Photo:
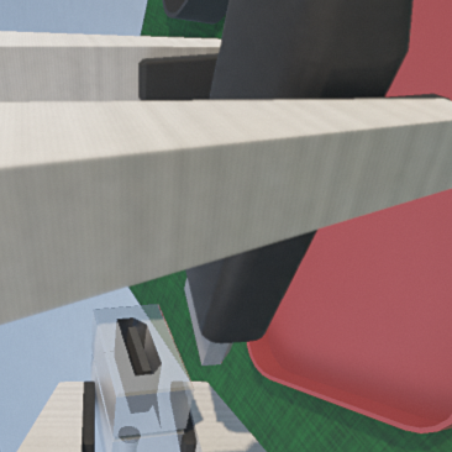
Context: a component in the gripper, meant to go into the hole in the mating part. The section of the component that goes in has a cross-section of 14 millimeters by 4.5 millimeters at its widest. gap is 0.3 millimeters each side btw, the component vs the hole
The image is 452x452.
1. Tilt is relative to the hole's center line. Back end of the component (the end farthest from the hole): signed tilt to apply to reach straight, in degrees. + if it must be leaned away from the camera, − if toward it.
15.7°
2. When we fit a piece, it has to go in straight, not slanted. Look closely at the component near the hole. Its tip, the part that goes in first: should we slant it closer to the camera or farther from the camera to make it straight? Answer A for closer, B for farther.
A
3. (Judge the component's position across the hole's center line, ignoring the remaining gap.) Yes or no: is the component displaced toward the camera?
Yes
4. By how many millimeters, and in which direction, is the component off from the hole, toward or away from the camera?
3.3 mm toward the camera
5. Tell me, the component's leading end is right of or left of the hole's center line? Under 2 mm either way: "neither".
right
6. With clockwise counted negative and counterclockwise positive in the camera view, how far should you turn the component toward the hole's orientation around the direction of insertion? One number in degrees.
+4.4°
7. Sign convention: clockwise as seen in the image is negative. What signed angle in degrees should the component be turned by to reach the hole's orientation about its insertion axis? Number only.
4.4
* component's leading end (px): (207, 325)
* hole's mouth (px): (139, 344)
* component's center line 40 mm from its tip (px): (297, 49)
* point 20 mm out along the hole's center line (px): (152, 238)
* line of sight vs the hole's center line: 48.9°
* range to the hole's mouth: 8.7 cm
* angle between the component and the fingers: 90.4°
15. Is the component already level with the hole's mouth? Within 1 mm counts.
no
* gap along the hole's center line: 8.8 mm
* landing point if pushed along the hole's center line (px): (197, 367)
